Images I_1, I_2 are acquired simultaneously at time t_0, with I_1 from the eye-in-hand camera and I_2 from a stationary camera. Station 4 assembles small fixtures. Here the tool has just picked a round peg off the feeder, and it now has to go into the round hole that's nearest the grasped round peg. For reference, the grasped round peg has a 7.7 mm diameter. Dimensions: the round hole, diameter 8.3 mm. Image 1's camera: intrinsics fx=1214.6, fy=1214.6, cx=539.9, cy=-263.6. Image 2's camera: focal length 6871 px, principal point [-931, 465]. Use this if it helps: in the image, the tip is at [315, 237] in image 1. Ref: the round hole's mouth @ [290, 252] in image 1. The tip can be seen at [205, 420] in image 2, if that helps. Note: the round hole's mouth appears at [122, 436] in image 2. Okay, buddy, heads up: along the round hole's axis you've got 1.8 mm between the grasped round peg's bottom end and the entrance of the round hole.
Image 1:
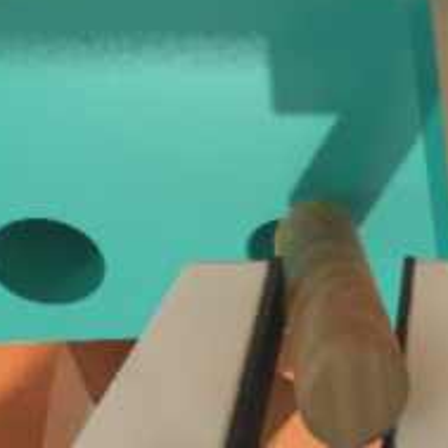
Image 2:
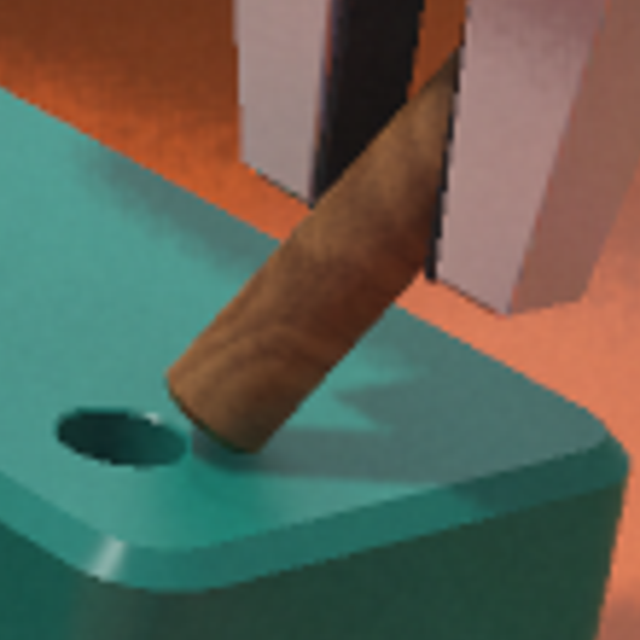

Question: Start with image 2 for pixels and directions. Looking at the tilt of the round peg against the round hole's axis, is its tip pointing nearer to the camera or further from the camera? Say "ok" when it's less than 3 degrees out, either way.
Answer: Nearer
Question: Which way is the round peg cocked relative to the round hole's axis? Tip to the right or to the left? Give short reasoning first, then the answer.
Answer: Tip at [205, 420]
20 mm back along its center line: [417, 184]
If it were straight, that would be at [255, 127]
The difference has a component of 170.8 px to the right
At about 16.42 px/mm, that's 170.8 / 16.42 = 10.4 mm
Its tail end leans asin(10.4 / 20) = 31° that way, so its tip points to the left
Answer: Left
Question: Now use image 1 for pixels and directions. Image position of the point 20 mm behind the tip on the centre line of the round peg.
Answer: [335, 316]
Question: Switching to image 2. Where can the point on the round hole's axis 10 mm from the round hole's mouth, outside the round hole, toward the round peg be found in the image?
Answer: [146, 292]
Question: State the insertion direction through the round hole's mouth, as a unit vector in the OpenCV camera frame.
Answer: [-0.08, 0.90, 0.43]
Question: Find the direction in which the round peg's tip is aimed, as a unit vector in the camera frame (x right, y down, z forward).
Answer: [-0.60, 0.73, 0.32]
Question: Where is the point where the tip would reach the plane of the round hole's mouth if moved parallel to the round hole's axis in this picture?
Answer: [200, 445]
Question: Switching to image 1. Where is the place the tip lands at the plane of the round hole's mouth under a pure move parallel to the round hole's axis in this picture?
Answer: [318, 222]
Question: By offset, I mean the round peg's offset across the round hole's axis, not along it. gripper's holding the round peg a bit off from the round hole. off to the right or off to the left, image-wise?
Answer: to the right
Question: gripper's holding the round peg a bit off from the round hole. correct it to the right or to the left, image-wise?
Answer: to the left
